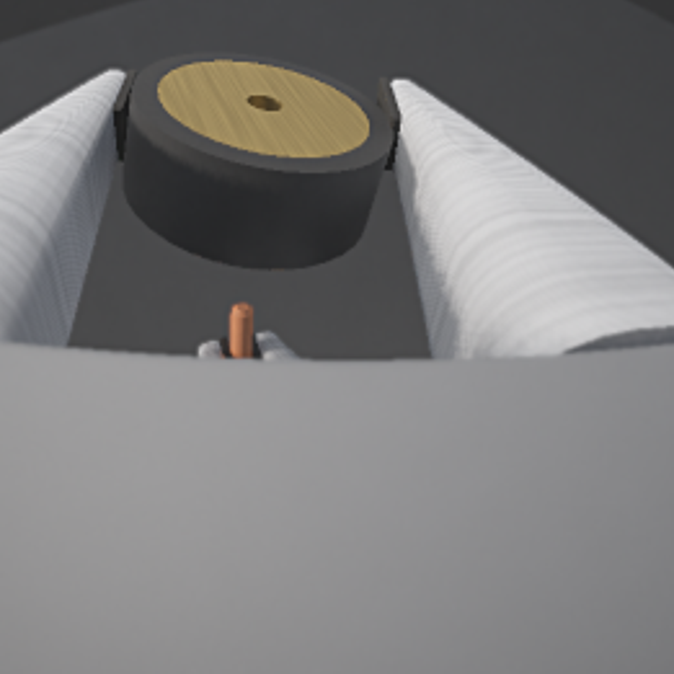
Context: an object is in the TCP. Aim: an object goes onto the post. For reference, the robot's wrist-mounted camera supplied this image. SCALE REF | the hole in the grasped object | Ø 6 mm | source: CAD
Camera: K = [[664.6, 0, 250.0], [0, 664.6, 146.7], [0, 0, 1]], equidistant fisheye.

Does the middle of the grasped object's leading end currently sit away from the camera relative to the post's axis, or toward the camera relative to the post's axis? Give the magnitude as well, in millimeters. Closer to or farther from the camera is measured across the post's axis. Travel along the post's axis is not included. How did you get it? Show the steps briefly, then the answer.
Leading end at (245, 194), post at (242, 306)
Gap along the axis ≈ 31.8 mm
Pushed straight on, it lands at (242, 327)
Its miss has a component of 20.7 px toward the camera
Scale that way ≈ 3.27 px/mm
Offset = 20.7 / 3.27 = 6.3 mm
Answer: toward, 6.3 mm
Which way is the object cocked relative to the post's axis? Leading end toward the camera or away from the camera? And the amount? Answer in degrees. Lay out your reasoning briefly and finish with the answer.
Leading end at (245, 194)
10 mm back along its center line: (256, 144)
If it were straight, that would be at (246, 143)
The difference has a component of 0.0 px away from the camera
At about 2.79 px/mm, that's 0.0 / 2.79 = 0.0 mm
Its tail end leans asin(0.0 / 10) = 0° that way
Answer: 0 deg
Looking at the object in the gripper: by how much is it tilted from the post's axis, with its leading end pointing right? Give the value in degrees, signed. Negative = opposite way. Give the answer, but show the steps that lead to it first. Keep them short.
Leading end at (245, 194)
10 mm back along its center line: (256, 144)
If it were straight, that would be at (246, 143)
The difference has a component of 9.4 px right
At about 6.0 px/mm, that's 9.4 / 6.0 = 1.6 mm
Its tail end leans asin(1.6 / 10) = 9° that way, so its leading end points left
Answer: -9
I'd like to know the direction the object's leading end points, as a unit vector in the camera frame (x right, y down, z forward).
[-0.18, 0.87, 0.46]
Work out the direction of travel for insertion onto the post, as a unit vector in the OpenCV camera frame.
[-0.02, 0.88, 0.47]
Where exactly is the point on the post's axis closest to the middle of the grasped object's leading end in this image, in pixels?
(245, 176)
